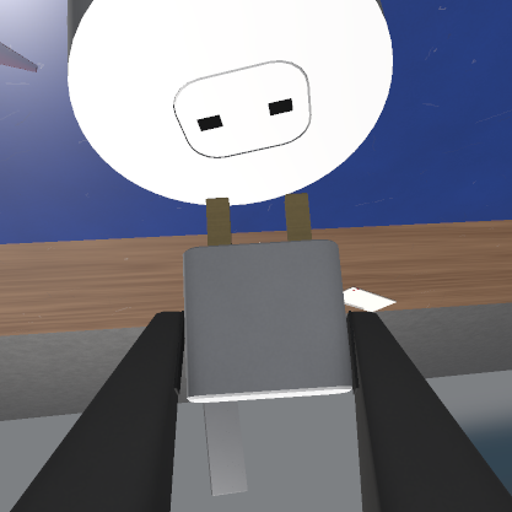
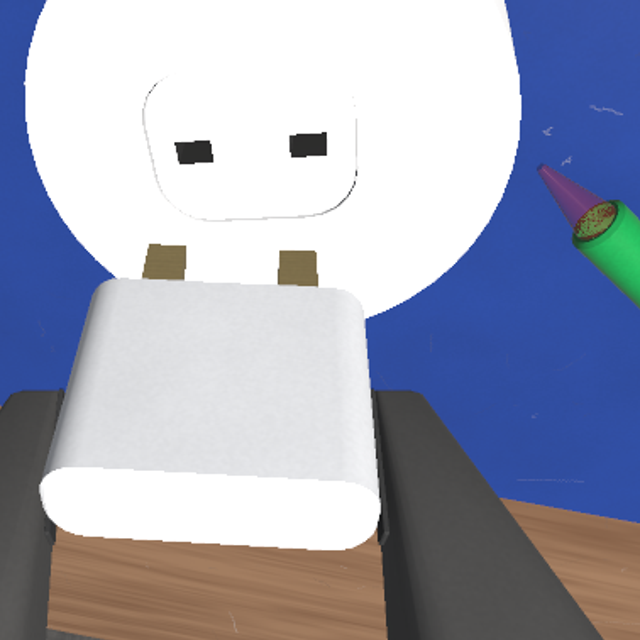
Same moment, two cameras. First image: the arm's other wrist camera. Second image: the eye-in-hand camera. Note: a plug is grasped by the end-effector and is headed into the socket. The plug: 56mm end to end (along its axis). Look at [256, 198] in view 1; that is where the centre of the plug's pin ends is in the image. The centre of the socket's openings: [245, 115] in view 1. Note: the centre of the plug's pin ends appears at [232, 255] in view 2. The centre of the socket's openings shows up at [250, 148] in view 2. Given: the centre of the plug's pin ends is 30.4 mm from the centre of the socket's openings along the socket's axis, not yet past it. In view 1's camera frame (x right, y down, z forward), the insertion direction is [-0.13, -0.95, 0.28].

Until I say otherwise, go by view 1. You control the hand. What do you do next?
Tilt the plug's rear end 3.9° right and 4.1° towards the camera, pivoting on its tip. Twist it 8.5° counterclockwise, as seen from its rear end. Shift the plug 1.4 mm away from the camera. Then guide it straight in.
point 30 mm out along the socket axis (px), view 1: [257, 200]
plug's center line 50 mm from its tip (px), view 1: [268, 374]
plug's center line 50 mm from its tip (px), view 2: [211, 479]
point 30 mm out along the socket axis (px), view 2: [231, 247]
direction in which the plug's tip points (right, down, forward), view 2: [0.07, -0.74, 0.67]
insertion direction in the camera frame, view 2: [0.13, -0.78, 0.61]
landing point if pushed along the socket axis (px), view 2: [251, 155]
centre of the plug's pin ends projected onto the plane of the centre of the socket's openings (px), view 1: [244, 111]
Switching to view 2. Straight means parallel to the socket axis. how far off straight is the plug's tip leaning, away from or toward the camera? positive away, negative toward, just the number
+4.8°
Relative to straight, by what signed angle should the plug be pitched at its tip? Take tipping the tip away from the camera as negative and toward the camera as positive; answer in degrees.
+4.8°
